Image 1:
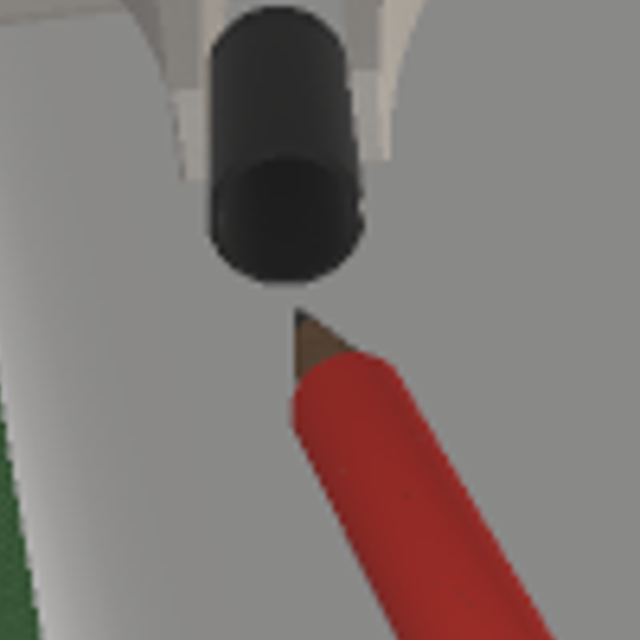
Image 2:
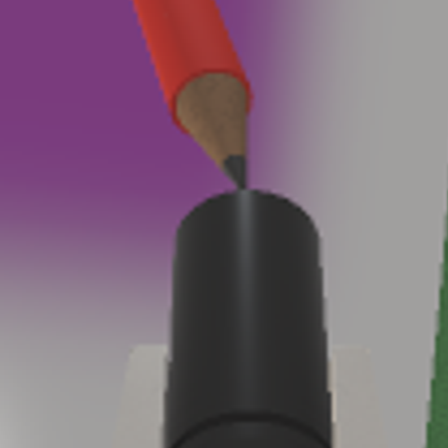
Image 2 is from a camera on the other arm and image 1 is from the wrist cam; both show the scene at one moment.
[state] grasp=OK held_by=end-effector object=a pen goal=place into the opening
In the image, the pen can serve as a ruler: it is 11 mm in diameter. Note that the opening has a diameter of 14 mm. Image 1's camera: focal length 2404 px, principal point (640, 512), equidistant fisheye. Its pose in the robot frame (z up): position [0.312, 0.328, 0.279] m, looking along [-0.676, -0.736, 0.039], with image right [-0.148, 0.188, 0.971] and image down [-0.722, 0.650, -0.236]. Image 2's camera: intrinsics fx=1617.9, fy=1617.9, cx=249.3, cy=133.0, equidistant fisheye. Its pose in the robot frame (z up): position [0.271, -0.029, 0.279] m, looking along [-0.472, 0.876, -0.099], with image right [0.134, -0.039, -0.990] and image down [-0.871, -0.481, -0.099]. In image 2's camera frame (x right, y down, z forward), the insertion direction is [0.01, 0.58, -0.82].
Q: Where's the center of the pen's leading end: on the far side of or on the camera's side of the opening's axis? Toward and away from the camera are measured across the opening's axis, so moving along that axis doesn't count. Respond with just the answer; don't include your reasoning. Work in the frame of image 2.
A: far side
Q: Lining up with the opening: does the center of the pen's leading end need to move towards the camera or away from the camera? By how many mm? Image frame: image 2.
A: towards, 3.0 mm
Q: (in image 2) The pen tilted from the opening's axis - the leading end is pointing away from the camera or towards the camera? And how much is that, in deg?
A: 0.0°
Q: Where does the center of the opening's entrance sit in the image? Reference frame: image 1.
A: (286, 218)
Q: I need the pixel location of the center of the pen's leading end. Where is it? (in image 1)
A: (298, 313)
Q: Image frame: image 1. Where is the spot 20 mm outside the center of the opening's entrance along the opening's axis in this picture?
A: (292, 314)
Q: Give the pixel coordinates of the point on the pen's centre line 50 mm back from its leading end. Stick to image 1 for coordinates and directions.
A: (451, 597)
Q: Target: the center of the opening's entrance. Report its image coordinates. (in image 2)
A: (247, 245)
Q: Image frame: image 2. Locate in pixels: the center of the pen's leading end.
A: (242, 187)
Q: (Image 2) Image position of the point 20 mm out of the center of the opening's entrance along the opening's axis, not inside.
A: (245, 141)
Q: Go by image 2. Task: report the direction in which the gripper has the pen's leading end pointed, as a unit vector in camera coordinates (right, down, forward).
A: [0.22, 0.56, -0.80]
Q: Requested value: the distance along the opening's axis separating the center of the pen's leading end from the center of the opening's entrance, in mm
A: 14.7 mm
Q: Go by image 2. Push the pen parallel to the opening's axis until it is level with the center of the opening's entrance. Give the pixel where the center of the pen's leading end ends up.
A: (243, 266)
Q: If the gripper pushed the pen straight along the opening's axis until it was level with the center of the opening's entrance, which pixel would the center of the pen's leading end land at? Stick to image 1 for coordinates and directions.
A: (293, 243)
